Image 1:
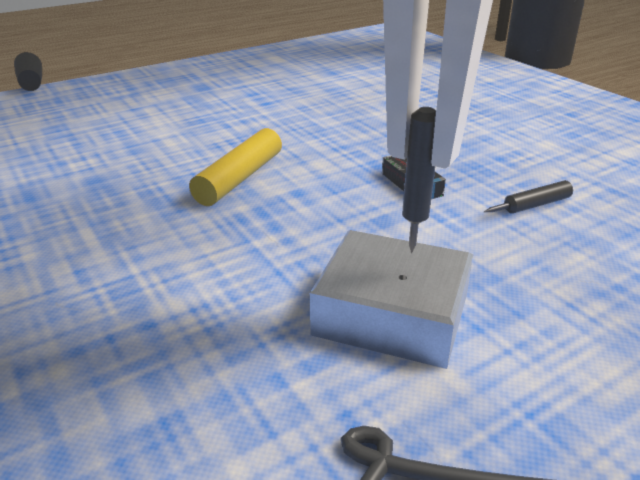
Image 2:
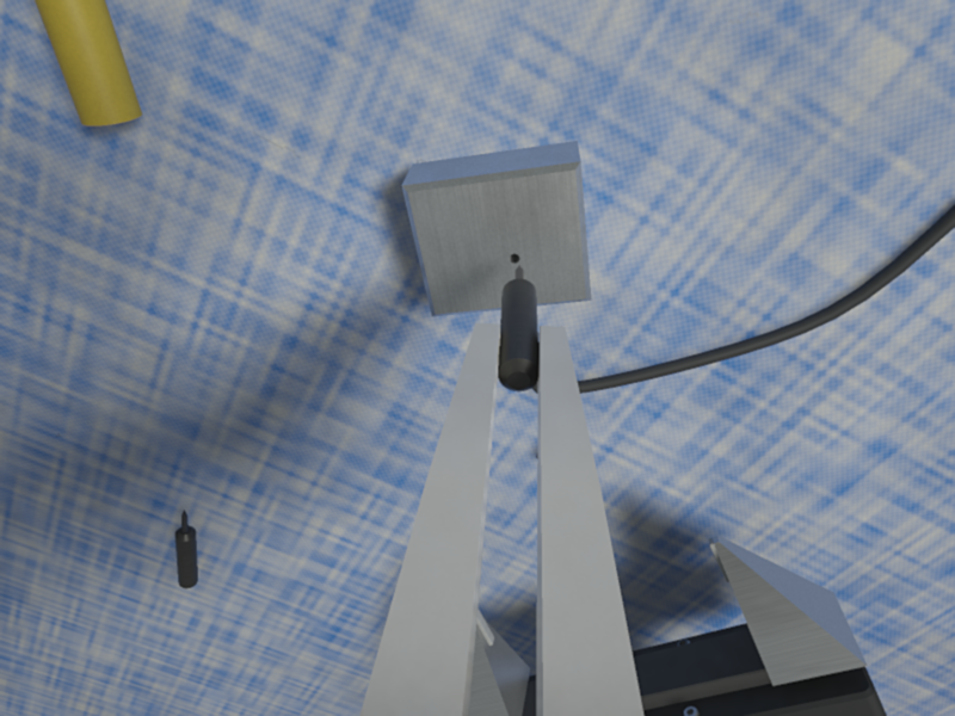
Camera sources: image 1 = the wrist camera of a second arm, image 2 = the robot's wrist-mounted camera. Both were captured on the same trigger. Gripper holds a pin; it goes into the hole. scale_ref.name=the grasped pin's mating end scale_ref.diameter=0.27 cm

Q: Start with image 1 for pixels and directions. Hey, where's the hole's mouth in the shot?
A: (402, 277)

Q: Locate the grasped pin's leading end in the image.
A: (411, 253)

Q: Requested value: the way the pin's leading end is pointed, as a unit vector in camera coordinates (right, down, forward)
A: [0.00, 0.82, 0.58]

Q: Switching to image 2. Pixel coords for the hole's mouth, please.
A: (514, 258)

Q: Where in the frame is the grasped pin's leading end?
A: (519, 265)

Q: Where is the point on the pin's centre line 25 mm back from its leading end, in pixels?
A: (519, 313)

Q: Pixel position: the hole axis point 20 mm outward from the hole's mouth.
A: (512, 291)

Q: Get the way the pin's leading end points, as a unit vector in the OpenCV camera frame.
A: [0.06, -0.58, 0.81]

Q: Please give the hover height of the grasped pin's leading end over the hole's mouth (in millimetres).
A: 9

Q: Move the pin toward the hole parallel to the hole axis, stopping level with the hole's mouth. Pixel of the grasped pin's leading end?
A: (520, 251)

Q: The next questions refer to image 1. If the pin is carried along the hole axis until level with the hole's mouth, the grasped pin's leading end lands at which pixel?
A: (409, 275)

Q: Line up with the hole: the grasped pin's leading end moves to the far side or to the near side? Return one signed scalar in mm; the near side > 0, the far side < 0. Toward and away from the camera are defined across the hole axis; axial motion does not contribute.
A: +2

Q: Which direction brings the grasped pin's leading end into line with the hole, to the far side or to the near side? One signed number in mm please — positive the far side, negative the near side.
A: -2

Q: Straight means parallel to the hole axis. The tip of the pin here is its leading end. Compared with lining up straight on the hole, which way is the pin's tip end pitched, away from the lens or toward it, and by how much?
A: Away from the lens, 2°
